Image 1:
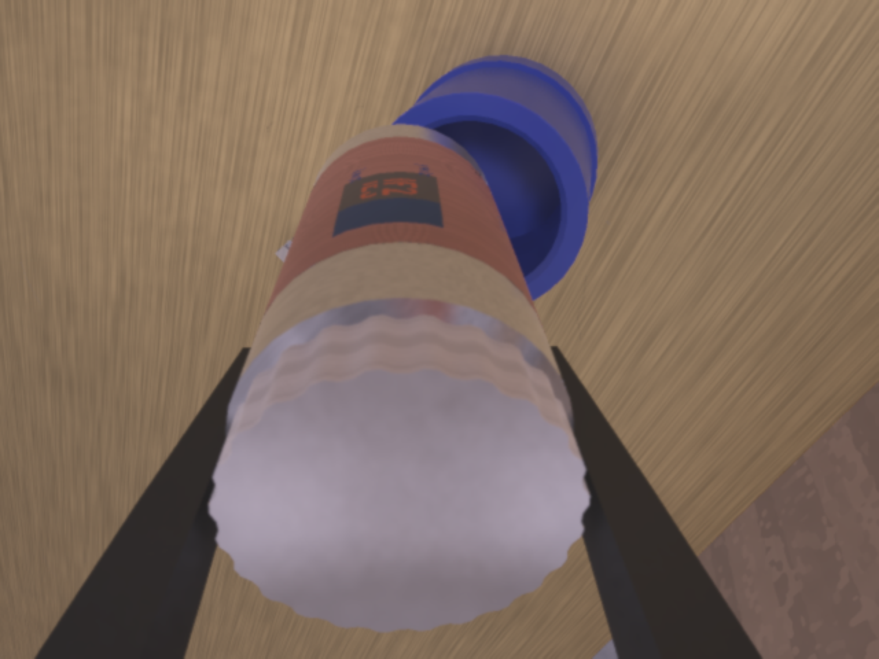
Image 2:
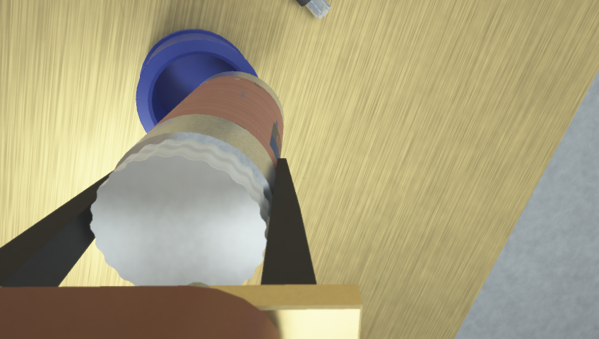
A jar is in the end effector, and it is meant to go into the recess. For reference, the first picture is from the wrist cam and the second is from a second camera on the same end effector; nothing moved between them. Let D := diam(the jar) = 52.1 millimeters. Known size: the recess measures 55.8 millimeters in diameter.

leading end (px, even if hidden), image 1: (402, 215)
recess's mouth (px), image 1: (470, 214)
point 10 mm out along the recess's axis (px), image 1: (464, 226)
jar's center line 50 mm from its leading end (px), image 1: (402, 298)
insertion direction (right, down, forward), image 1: [0.22, -0.52, 0.83]
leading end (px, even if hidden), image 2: (237, 118)
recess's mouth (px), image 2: (203, 104)
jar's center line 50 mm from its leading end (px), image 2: (220, 152)
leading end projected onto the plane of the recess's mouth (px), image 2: (232, 110)
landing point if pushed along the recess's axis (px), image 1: (419, 194)

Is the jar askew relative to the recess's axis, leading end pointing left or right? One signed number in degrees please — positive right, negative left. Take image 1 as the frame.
-16.3

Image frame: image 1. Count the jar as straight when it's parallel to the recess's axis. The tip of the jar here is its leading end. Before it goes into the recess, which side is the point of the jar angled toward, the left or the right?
It's angled toward the left.

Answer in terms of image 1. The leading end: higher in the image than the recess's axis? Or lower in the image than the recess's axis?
higher

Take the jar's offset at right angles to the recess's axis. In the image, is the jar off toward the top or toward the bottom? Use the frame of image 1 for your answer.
Top

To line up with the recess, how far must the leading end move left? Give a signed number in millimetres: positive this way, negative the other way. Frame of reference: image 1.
-16.6

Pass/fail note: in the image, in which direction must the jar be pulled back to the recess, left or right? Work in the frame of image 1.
Right

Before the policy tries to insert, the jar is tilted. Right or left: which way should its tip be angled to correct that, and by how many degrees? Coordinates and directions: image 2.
Left, 16.3 degrees
